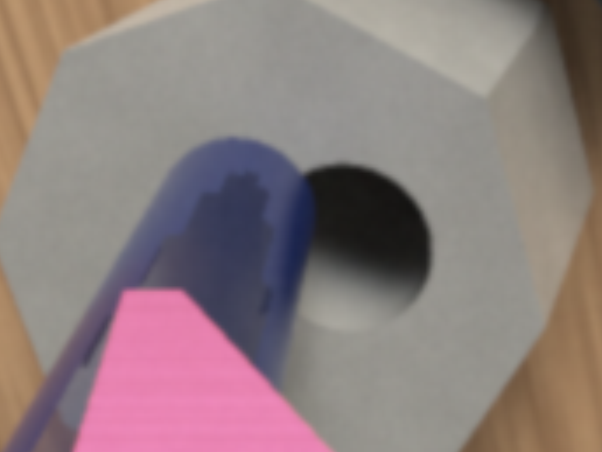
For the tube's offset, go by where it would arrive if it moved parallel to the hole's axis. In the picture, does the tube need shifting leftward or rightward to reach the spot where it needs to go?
It needs shifting rightward.
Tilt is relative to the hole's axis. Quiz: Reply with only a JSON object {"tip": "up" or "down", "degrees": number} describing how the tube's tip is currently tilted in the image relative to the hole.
{"tip": "down", "degrees": 3}
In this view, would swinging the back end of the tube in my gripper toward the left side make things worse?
No
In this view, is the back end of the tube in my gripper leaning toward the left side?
No
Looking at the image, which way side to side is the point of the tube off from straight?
Left
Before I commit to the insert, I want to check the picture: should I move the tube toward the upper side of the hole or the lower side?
Move it toward the lower side in the picture.
